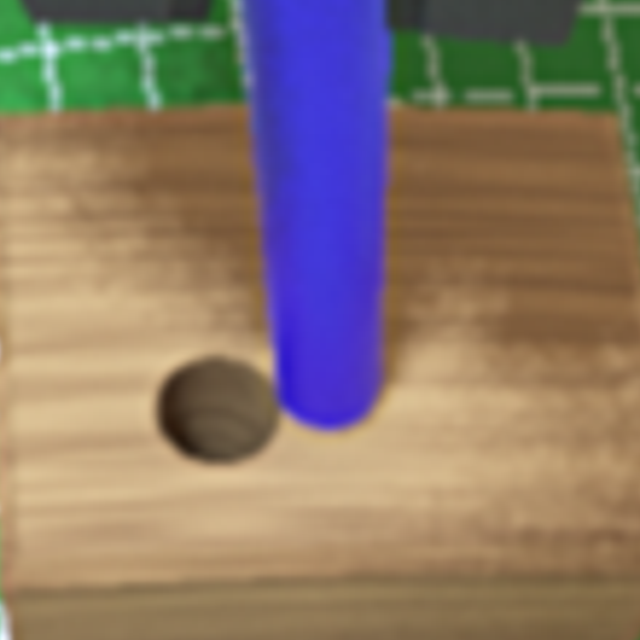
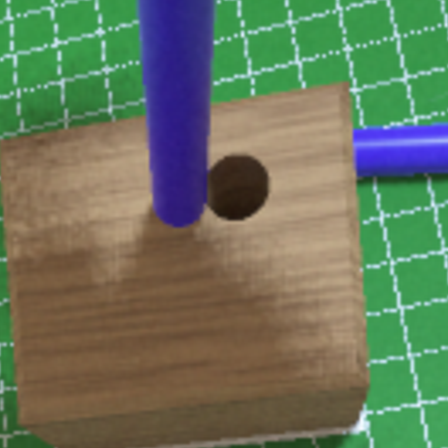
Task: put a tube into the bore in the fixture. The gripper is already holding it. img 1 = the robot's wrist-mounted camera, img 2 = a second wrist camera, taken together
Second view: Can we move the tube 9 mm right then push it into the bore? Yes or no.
No. Swing the tube's back end 7.6° left, pivoting on its tip. Then make that move, and push it straight in.
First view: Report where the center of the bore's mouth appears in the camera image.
[218, 409]
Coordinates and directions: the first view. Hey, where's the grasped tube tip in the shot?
[327, 383]
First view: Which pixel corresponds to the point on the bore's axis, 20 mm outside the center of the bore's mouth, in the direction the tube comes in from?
[233, 294]
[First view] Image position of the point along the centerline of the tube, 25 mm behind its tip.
[323, 242]
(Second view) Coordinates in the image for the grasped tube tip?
[179, 200]
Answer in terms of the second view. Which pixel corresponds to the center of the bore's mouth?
[236, 187]
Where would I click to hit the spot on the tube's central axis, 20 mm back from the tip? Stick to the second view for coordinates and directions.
[178, 133]
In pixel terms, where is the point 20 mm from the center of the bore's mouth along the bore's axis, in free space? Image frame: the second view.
[226, 125]
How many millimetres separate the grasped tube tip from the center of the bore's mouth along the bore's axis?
2 mm
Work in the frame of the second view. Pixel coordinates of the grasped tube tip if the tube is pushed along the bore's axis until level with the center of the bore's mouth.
[180, 204]
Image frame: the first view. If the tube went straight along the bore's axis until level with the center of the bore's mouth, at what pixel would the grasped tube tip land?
[325, 392]
